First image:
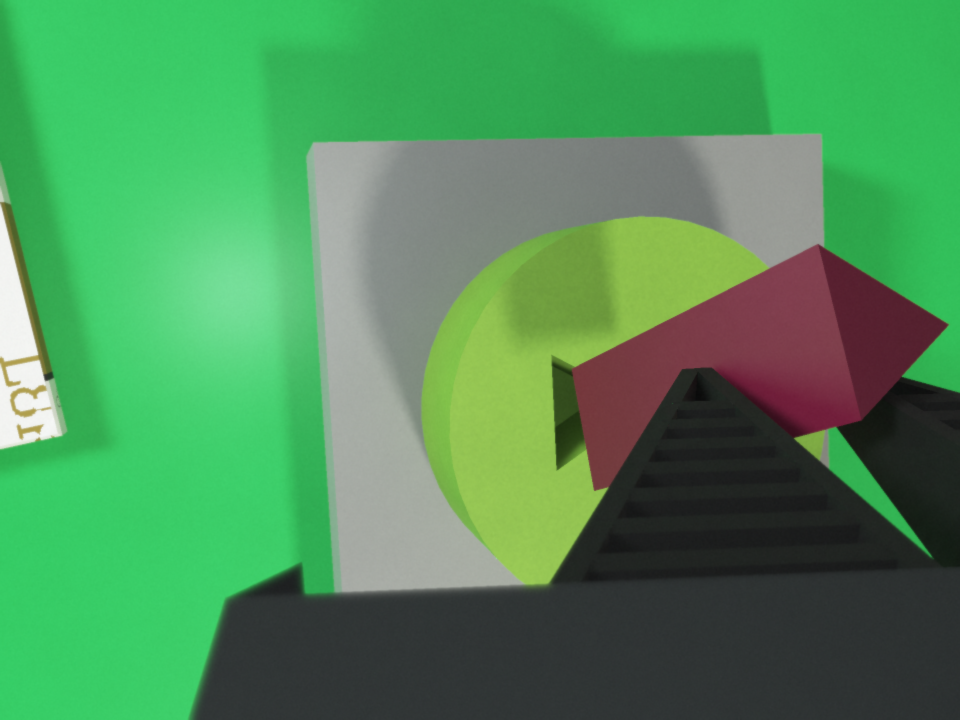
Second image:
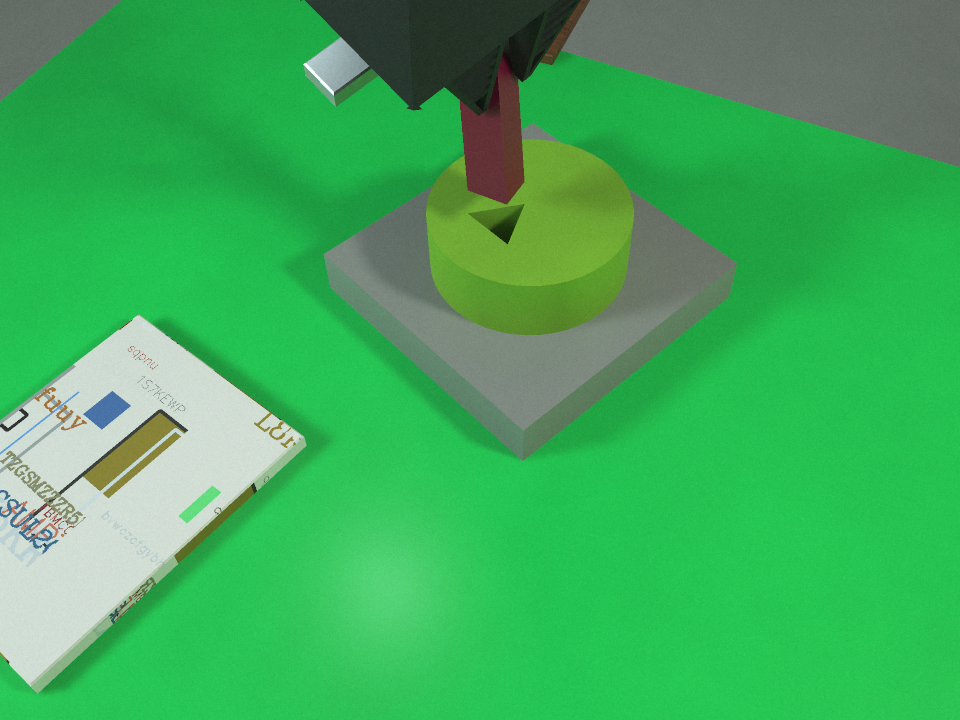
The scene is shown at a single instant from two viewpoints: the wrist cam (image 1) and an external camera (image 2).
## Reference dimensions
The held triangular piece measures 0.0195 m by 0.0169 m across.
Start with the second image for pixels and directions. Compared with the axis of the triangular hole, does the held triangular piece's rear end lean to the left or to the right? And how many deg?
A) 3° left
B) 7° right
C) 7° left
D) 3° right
A

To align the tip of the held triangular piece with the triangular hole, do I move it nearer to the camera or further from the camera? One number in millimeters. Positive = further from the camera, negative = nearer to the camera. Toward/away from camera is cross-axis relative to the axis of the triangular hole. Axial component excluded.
1.1

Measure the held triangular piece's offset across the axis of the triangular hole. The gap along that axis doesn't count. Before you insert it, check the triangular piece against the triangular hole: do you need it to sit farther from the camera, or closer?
Farther

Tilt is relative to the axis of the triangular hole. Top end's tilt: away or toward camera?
away

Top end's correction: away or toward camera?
toward
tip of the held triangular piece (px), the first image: (613, 426)
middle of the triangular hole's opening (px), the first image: (585, 410)
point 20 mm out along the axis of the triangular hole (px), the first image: (632, 426)
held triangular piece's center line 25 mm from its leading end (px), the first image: (710, 390)
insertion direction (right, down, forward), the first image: [-0.24, -0.07, 0.97]
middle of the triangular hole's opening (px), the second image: (500, 220)
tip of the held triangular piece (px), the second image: (499, 192)
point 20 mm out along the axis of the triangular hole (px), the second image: (499, 176)
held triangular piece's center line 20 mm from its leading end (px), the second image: (495, 133)
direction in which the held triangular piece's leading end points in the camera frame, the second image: [0.08, 0.85, 0.51]
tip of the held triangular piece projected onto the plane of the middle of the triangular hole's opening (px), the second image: (499, 222)
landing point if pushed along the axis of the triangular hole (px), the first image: (582, 415)

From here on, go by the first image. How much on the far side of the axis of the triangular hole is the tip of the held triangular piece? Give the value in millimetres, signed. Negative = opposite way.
-0.4
